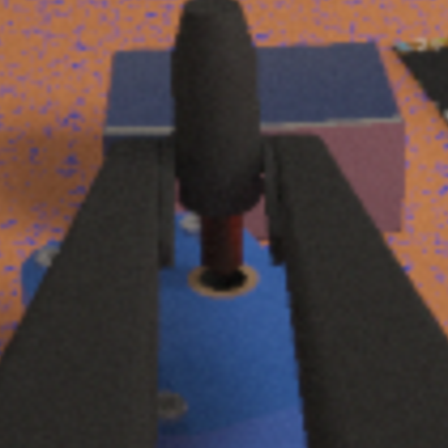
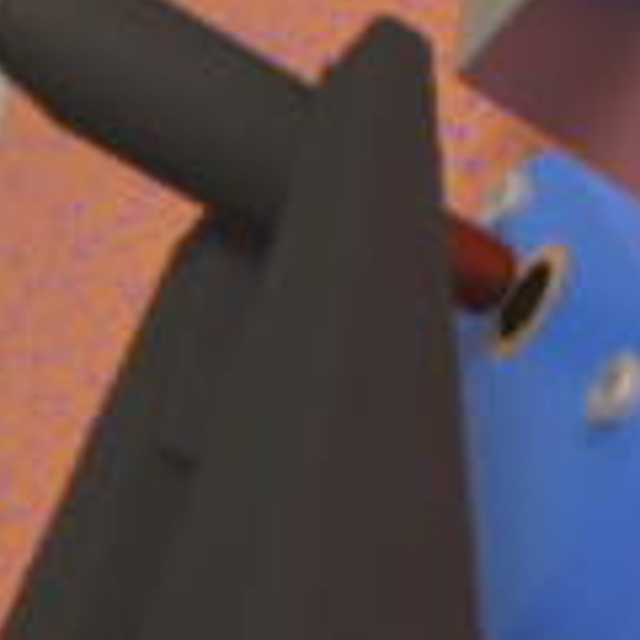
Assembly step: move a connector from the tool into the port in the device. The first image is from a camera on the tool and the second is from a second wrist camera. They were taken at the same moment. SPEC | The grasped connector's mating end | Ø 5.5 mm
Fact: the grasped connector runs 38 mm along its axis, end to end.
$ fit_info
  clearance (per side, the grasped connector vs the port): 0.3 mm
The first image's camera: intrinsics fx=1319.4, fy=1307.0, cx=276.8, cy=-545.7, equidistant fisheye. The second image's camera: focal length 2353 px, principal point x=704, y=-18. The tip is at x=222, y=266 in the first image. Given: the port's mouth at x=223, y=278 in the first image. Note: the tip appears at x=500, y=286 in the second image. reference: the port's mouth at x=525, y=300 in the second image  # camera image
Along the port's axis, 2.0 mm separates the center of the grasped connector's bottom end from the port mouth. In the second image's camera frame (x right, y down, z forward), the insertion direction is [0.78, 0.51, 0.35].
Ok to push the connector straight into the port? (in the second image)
Yes. It's lined up and straight, so guide it straight in.

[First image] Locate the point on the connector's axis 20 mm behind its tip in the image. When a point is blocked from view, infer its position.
x=216, y=135

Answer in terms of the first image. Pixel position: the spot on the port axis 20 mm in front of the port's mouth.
x=217, y=149

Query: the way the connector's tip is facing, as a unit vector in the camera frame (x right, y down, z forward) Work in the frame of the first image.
[0.02, 1.00, -0.03]

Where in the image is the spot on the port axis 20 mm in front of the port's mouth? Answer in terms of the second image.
x=275, y=155

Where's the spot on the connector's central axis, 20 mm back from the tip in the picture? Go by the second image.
x=248, y=140

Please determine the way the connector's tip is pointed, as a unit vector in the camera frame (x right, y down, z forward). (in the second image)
[0.78, 0.51, 0.35]

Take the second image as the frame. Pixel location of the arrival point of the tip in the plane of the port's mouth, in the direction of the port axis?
x=525, y=300

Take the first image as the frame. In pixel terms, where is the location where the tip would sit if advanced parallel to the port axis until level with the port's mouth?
x=223, y=278
